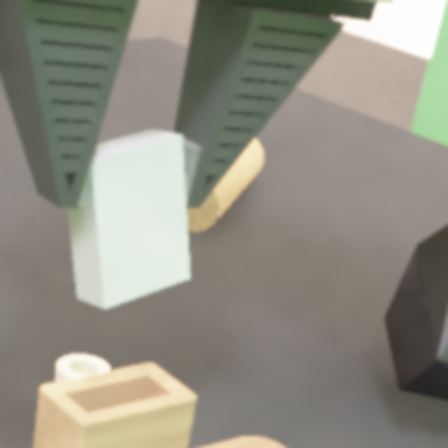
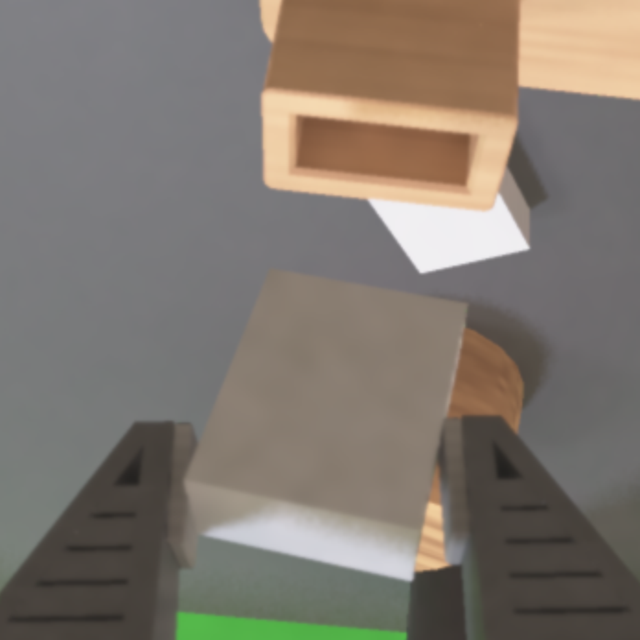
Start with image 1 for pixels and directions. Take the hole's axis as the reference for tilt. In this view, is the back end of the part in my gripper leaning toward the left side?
Yes

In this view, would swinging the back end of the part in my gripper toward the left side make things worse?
Yes

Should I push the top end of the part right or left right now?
Right

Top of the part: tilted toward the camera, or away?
Away

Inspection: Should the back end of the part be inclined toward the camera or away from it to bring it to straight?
The back end should be inclined 3° toward the camera.

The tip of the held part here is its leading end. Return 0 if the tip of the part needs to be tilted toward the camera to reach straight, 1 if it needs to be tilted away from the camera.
1

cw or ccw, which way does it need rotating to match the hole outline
cw

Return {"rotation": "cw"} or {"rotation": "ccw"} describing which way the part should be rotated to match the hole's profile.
{"rotation": "cw"}
